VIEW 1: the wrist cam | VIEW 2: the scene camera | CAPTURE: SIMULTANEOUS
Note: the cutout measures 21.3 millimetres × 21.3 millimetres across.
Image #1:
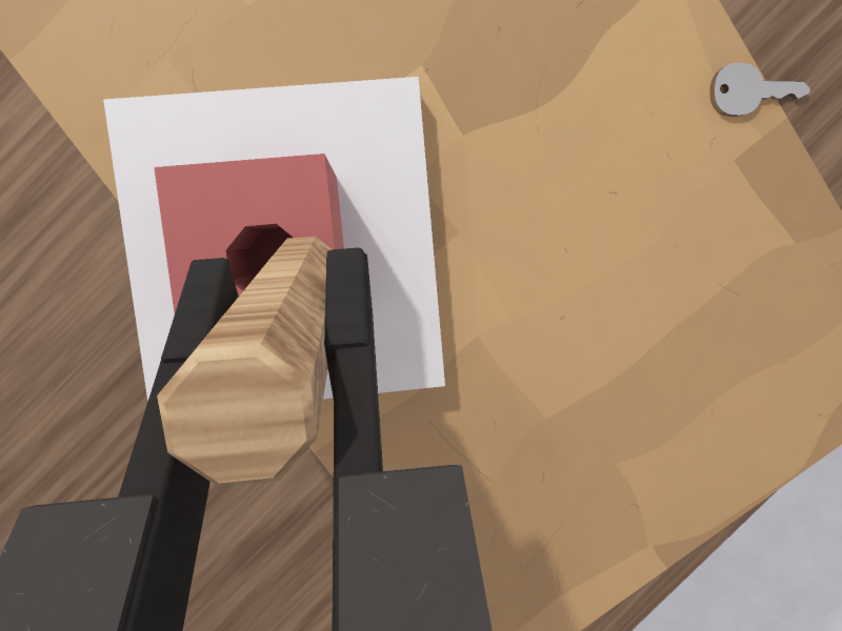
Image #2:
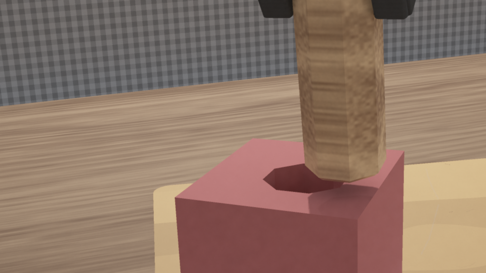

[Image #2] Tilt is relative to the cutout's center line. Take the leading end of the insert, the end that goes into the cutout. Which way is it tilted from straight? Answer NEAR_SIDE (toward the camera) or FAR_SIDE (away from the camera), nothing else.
FAR_SIDE
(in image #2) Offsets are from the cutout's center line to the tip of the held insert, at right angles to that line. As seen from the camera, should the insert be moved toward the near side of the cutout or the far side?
far
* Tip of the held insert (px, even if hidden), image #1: (305, 270)
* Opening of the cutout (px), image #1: (265, 262)
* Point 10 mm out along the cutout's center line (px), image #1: (258, 263)
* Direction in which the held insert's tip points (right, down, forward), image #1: [-0.09, -0.26, 0.96]
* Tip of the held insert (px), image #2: (345, 166)
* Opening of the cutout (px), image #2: (305, 177)
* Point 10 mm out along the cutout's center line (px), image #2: (305, 142)
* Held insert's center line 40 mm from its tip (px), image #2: (337, 13)
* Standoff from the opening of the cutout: 0.55 cm
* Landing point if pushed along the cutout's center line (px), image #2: (345, 186)
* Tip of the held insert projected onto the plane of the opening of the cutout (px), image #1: (307, 269)
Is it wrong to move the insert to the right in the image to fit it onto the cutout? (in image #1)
Yes
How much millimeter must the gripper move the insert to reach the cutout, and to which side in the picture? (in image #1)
12.1 mm to the left
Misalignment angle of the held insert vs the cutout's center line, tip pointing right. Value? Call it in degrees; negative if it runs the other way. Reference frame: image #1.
-1
